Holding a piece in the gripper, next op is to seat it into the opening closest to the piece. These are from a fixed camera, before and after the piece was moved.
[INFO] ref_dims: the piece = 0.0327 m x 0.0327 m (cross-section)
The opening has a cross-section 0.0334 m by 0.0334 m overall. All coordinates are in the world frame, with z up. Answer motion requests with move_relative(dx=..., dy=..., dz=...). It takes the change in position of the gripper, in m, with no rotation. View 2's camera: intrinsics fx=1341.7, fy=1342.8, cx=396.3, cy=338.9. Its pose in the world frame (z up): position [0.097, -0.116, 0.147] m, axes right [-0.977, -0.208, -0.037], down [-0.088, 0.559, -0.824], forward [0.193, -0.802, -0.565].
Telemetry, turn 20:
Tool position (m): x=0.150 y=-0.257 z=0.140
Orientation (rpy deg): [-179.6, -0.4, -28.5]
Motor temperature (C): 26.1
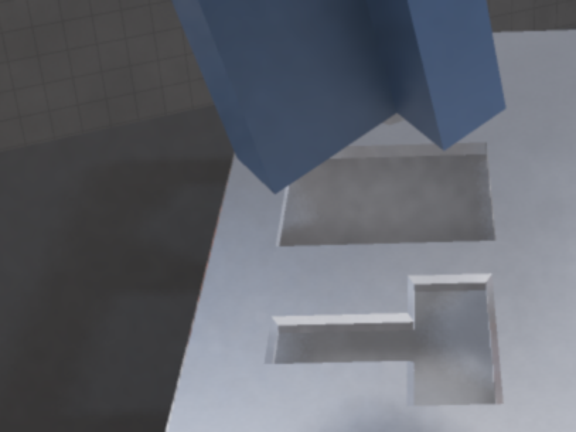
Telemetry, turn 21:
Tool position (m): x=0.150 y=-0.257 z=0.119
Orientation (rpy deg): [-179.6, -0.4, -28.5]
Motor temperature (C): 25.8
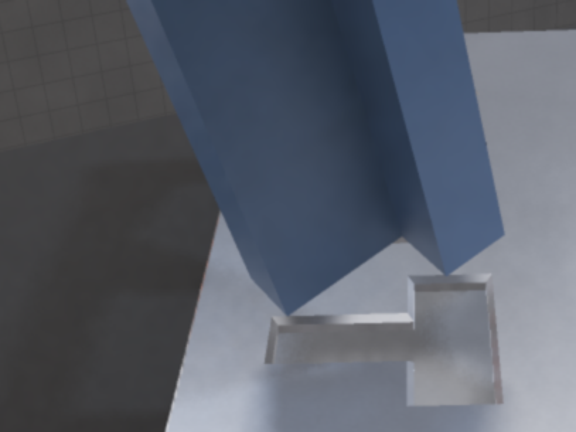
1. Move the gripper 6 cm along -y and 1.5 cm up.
move_relative(dx=0.000, dy=-0.060, dz=0.015)
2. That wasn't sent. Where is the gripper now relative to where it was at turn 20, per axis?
x=0.000 y=0.000 z=-0.021
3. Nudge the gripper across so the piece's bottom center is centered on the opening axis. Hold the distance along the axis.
move_relative(dx=-0.005, dy=0.007, dz=0.000)
